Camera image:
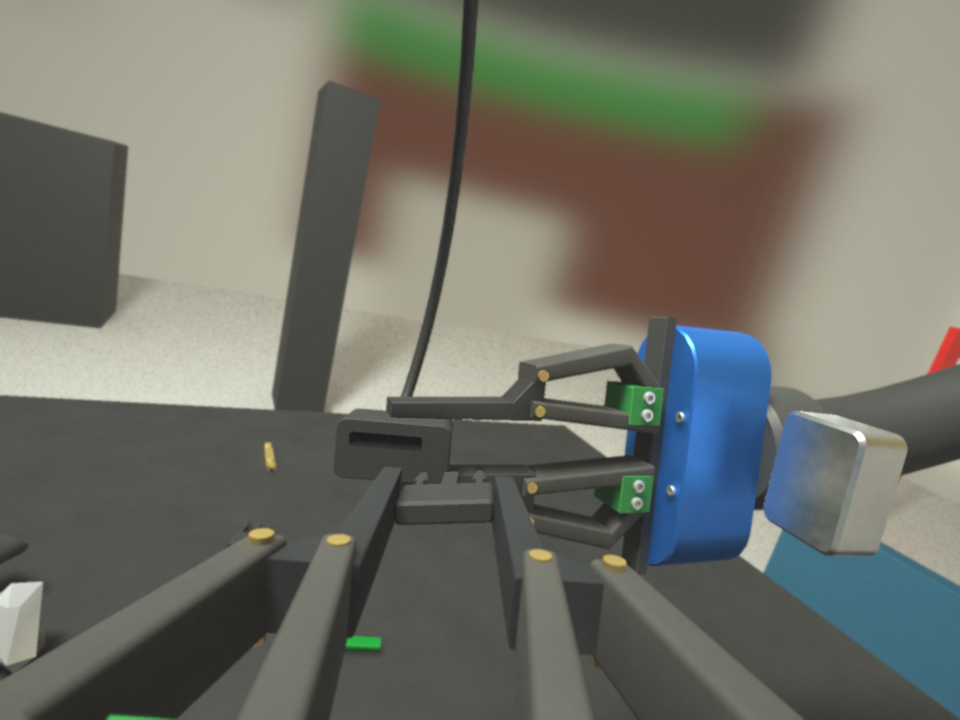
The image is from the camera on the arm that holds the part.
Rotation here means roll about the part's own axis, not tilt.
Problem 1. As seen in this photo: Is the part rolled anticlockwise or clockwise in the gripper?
anticlockwise
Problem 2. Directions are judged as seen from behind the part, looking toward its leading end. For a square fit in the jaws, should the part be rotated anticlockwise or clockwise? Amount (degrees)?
clockwise, 7°
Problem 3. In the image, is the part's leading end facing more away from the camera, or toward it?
away
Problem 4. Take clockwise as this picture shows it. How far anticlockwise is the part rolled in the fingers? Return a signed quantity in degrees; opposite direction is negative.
7
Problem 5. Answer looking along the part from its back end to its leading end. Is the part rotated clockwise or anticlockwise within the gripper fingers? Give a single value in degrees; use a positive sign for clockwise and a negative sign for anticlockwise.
-7
